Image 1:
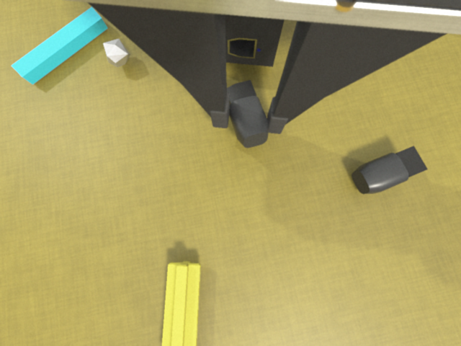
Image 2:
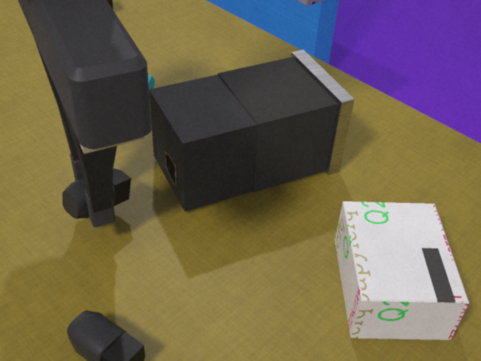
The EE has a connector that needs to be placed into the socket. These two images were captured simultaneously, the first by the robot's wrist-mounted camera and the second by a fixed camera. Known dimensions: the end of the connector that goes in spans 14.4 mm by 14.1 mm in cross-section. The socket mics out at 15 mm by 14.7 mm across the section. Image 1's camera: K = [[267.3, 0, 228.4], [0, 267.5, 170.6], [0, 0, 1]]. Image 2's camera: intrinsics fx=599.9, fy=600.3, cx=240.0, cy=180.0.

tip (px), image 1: (238, 91)
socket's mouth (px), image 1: (241, 48)
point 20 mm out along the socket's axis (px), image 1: (238, 78)
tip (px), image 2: (122, 181)
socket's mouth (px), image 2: (170, 168)
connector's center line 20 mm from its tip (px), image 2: (91, 195)
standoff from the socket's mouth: 0.0280 m
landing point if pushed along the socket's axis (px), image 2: (171, 168)
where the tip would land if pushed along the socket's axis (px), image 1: (243, 48)
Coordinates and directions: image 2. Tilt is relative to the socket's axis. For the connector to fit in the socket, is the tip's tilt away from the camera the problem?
Yes
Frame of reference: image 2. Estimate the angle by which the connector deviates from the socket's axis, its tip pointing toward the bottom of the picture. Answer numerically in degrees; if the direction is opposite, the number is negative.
-7
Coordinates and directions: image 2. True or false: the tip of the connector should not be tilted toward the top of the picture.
True
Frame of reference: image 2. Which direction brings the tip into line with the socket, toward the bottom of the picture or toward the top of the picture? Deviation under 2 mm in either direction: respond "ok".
ok
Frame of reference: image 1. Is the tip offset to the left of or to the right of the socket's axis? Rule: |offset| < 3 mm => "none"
none
